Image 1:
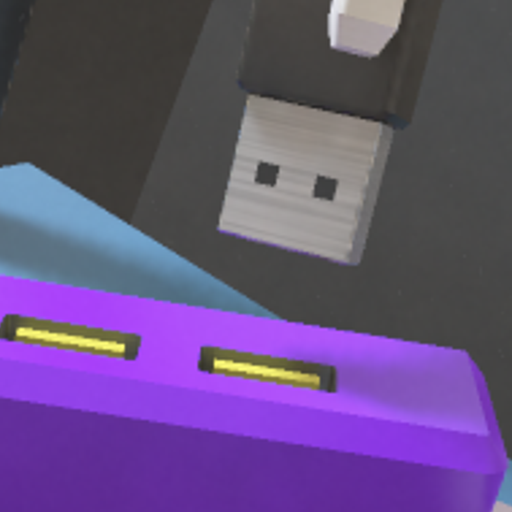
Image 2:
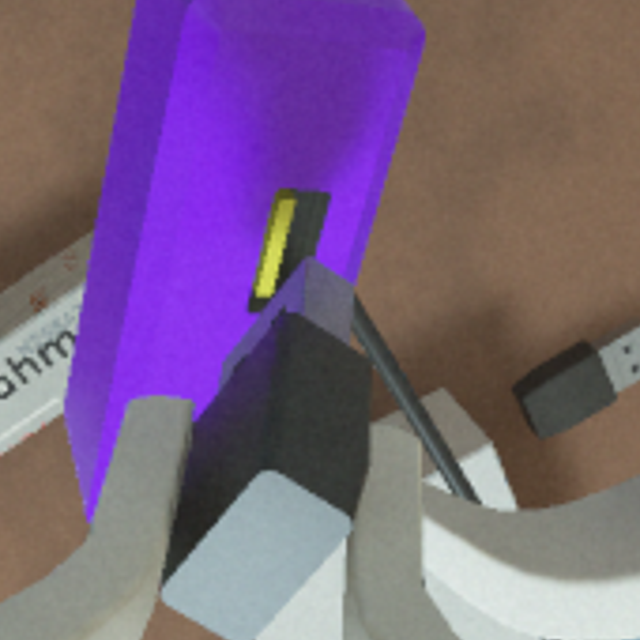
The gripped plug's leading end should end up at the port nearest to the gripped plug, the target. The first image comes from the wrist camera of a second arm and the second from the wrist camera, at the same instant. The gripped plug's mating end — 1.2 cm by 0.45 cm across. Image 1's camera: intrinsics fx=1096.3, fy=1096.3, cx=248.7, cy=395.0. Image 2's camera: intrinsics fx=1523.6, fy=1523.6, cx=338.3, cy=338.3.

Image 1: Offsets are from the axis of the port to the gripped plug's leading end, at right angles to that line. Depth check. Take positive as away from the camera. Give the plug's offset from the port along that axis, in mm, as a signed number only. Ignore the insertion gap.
+2.8
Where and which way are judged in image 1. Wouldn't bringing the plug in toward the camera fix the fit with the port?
Yes
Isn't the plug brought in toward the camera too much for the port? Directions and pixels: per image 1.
No
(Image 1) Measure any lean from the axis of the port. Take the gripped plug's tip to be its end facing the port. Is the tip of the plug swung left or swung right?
It's swung left.
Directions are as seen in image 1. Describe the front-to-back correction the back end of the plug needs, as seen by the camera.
Leaning toward the camera
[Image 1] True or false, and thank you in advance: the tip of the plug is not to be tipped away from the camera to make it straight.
False
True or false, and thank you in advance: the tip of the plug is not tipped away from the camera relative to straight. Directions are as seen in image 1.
True
